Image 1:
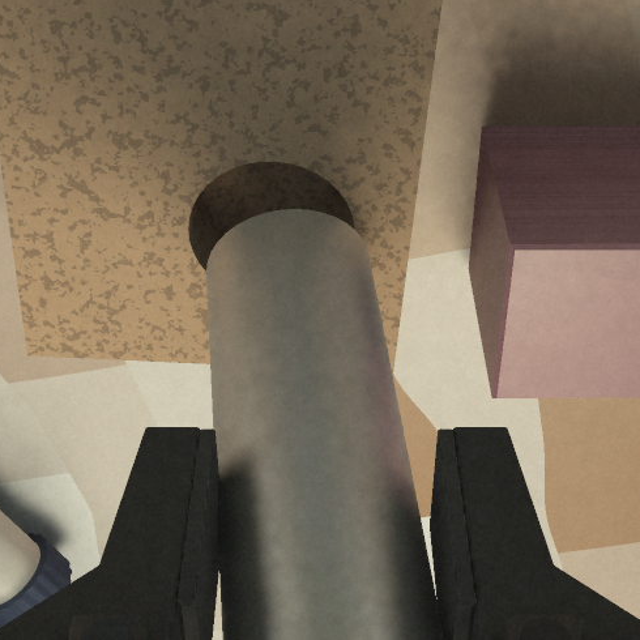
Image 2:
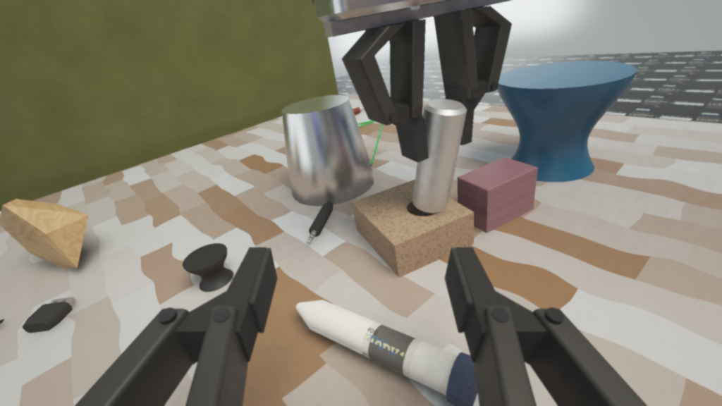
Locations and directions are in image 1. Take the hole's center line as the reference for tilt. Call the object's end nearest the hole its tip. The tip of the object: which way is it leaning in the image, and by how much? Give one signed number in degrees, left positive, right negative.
7°
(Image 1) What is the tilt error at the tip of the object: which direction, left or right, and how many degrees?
Left, 7°
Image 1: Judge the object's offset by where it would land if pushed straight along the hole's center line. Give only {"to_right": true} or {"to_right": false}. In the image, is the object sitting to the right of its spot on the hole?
{"to_right": true}
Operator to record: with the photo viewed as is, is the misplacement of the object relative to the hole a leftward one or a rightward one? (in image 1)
Rightward
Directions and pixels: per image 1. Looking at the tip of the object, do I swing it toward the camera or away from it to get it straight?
Away
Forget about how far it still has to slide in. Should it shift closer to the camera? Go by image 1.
Yes
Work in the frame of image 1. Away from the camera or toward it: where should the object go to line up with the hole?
Toward it
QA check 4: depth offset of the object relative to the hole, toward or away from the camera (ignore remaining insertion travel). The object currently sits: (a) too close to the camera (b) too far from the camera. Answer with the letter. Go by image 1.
b
